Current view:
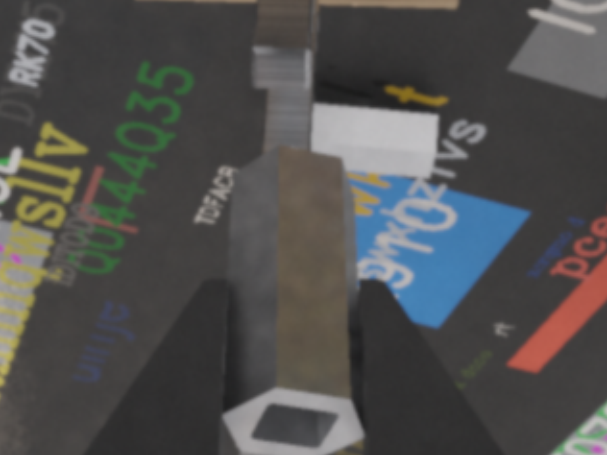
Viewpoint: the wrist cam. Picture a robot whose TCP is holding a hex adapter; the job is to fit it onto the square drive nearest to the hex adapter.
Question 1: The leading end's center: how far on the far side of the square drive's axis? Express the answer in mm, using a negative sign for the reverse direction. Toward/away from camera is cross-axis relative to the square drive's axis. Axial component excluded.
6.1
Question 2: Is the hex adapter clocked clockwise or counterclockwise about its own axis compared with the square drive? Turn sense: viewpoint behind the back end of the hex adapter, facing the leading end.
clockwise
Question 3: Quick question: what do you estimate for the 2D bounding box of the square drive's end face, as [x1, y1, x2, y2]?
[255, 53, 305, 90]
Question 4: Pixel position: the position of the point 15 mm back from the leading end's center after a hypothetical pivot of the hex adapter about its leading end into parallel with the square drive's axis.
(287, 301)
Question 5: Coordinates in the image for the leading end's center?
(294, 183)
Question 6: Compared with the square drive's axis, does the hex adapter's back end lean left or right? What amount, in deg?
3° right
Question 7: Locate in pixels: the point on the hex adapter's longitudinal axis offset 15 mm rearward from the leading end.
(294, 301)
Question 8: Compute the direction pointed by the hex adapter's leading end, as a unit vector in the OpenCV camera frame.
[0.00, -0.72, 0.70]
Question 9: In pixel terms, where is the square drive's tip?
(280, 72)
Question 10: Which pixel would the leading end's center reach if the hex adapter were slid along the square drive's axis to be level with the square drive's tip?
(298, 111)
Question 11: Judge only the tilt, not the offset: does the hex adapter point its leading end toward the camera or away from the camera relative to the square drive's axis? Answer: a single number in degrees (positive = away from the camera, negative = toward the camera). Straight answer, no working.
0
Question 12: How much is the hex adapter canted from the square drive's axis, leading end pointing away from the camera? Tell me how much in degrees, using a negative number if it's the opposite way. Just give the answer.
0
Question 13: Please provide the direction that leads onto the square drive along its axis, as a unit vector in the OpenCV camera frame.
[0.05, -0.72, 0.70]
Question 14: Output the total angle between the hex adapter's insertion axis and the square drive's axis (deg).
3
